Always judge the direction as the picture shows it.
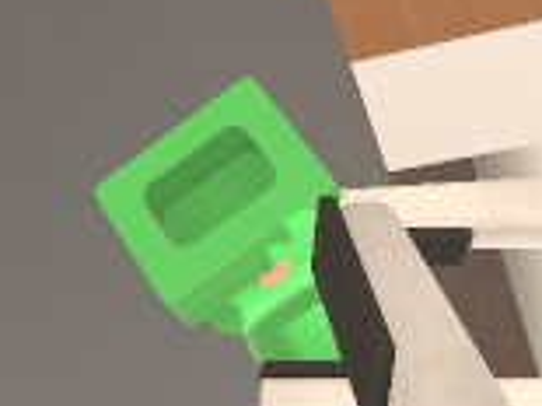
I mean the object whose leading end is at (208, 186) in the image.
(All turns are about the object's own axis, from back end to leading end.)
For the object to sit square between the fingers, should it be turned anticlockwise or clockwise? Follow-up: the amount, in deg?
29.7 degrees clockwise
